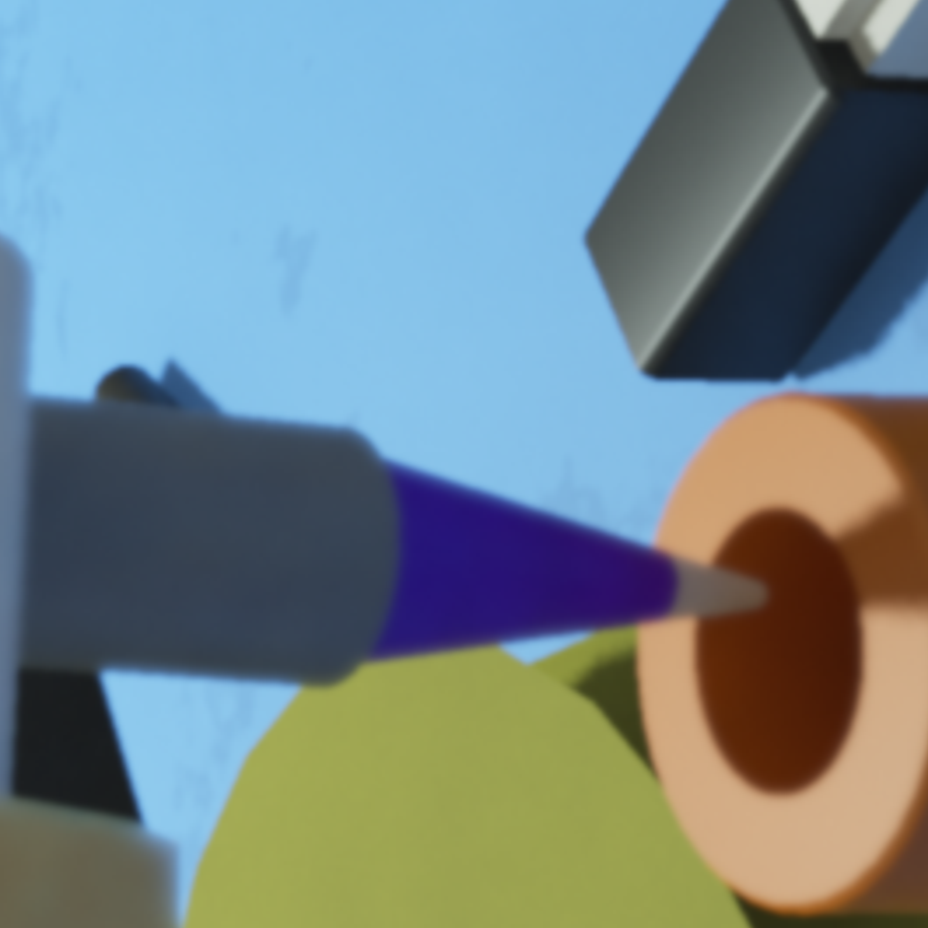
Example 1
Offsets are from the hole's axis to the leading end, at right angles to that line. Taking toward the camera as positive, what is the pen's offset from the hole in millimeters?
-1 mm
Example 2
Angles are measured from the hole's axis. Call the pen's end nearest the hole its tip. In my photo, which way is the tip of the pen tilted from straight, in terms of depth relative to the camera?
Away from the camera
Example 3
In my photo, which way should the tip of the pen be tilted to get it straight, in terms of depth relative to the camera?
Toward the camera
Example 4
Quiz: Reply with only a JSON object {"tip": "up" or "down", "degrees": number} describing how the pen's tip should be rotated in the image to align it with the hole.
{"tip": "up", "degrees": 4}
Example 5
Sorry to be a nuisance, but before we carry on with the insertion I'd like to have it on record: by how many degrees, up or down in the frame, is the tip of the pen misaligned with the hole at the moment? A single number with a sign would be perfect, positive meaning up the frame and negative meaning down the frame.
-4°
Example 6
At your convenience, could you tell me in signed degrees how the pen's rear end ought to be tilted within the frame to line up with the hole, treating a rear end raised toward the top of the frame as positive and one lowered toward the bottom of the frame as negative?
-4°
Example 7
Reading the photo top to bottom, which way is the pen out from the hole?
Toward the top
